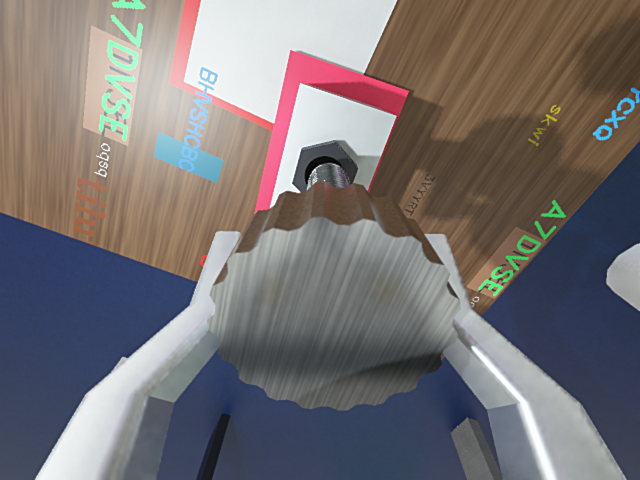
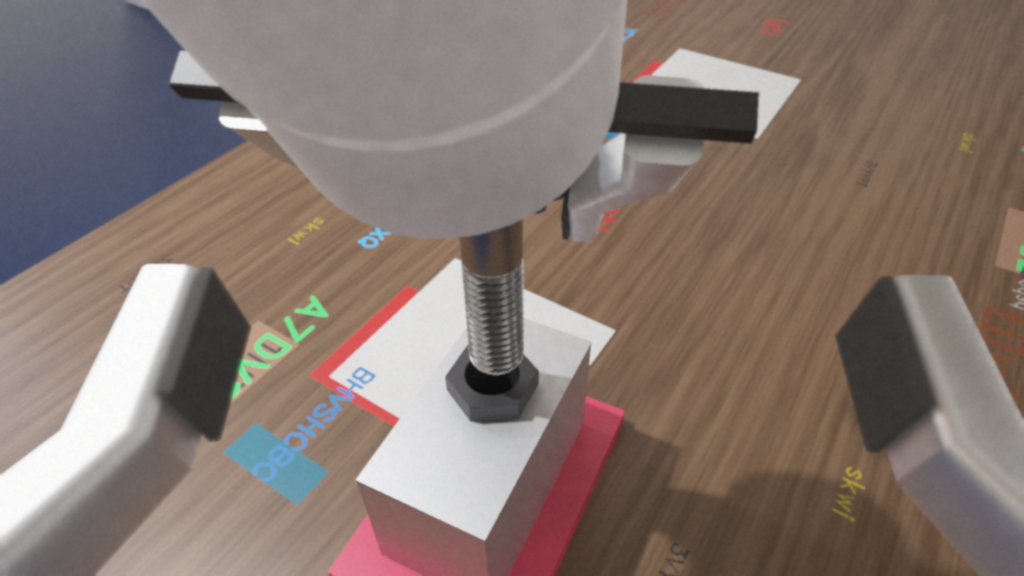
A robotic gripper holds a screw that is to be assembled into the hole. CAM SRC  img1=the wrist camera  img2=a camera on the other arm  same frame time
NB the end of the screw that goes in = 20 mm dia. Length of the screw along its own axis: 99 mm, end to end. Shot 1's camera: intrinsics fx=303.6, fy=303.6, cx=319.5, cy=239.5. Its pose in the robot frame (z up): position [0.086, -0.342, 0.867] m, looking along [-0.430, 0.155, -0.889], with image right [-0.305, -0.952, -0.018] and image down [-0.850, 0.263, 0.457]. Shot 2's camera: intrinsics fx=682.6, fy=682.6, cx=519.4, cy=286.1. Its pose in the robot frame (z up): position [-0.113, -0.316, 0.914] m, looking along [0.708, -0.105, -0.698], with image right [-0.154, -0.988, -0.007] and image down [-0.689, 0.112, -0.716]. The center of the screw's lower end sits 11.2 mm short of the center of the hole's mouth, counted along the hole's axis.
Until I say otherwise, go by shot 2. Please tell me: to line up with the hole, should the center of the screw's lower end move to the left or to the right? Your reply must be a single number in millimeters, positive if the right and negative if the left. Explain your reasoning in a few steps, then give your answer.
Leading end at [496, 354], hole at [492, 373]
Gap along the axis ≈ 11.2 mm
Pushed straight in, it lands at [497, 373]
Its miss has a component of 5.4 px to the right
Scale that way ≈ 2.69 px/mm
Offset = 5.4 / 2.69 = 2.0 mm
Answer: -2.0
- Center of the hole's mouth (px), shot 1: [324, 176]
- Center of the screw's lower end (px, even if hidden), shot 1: [328, 182]
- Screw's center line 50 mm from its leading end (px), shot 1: [329, 226]
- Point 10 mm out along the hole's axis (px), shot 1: [324, 182]
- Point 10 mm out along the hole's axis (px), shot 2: [491, 355]
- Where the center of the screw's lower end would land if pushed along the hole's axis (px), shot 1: [328, 176]
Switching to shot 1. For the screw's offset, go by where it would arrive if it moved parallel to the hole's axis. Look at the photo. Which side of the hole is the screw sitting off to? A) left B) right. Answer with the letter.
B
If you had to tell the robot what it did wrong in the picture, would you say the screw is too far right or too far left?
I'd say it's too far right.
